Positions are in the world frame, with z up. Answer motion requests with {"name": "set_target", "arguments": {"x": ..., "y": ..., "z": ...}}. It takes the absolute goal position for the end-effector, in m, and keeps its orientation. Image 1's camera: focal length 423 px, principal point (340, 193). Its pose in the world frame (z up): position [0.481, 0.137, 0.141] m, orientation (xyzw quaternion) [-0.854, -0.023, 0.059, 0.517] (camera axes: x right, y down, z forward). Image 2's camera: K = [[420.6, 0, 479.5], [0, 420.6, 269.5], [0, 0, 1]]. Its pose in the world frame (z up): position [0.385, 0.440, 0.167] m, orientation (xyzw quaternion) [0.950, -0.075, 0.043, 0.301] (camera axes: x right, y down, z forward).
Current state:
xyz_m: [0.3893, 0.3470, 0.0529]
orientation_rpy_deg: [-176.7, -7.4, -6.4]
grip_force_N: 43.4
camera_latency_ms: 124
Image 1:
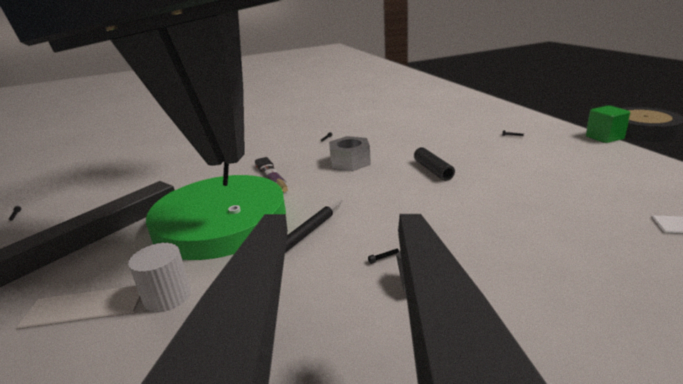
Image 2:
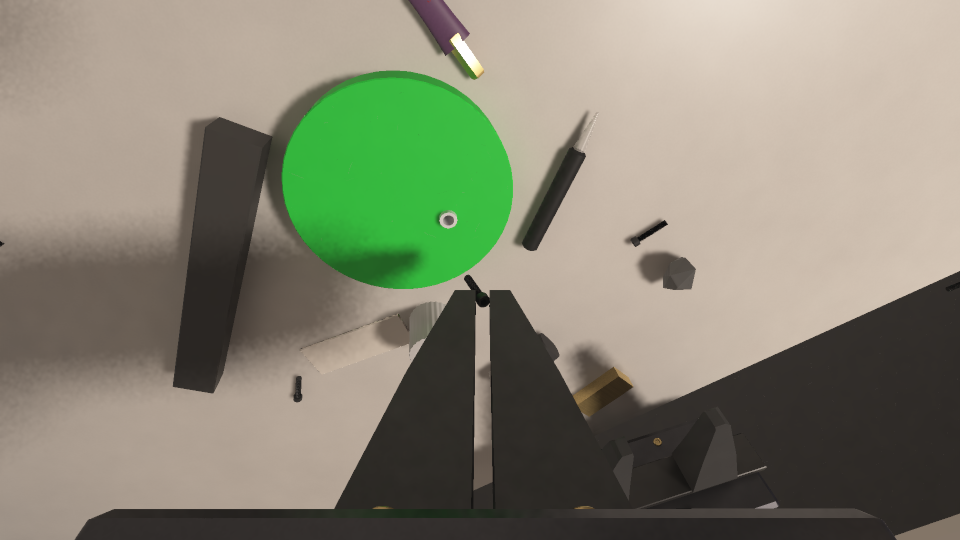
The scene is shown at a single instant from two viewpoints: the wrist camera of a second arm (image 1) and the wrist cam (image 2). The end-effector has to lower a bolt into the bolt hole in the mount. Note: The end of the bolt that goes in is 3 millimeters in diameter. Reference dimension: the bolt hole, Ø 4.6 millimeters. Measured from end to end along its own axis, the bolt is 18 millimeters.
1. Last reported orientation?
[-176.7, -7.4, -6.4]
